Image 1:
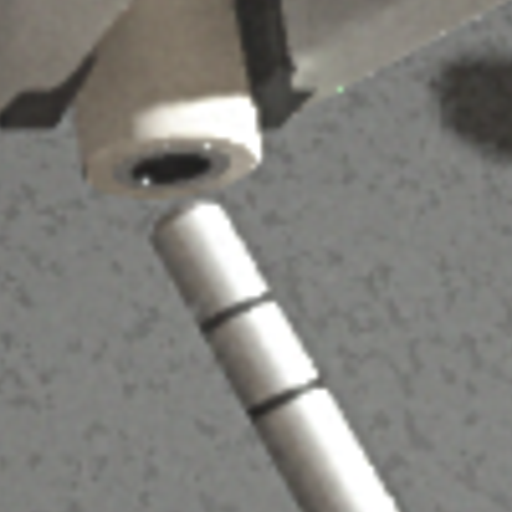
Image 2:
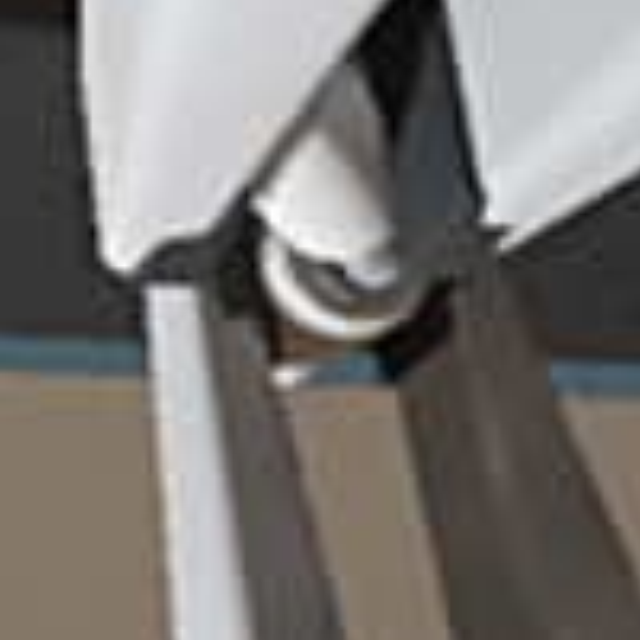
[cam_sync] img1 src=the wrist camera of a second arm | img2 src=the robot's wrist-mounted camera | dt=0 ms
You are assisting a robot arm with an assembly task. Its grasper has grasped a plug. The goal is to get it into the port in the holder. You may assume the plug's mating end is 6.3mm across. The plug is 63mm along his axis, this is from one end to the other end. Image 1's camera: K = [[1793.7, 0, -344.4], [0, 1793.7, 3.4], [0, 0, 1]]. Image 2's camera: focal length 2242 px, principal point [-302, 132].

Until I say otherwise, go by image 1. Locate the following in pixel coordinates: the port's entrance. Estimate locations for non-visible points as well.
[170, 168]
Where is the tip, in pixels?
[178, 212]
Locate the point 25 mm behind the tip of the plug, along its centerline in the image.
[339, 496]
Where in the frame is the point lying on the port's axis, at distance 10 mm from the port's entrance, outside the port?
[188, 281]
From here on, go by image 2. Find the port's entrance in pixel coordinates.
[357, 250]
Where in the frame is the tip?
[376, 252]
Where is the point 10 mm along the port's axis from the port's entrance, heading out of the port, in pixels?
[388, 227]
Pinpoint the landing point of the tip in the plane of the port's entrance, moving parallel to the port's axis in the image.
[363, 262]
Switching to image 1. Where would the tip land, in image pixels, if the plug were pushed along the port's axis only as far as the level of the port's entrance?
[170, 163]
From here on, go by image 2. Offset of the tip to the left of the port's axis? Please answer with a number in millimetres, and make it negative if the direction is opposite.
-0.5
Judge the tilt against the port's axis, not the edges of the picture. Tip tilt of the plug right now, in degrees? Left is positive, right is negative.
-22°
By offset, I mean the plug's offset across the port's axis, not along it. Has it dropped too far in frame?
Yes
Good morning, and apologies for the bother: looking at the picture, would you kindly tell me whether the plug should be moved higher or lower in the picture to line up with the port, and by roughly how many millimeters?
Higher, by 1.1 mm
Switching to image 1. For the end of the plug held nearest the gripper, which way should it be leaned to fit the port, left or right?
left
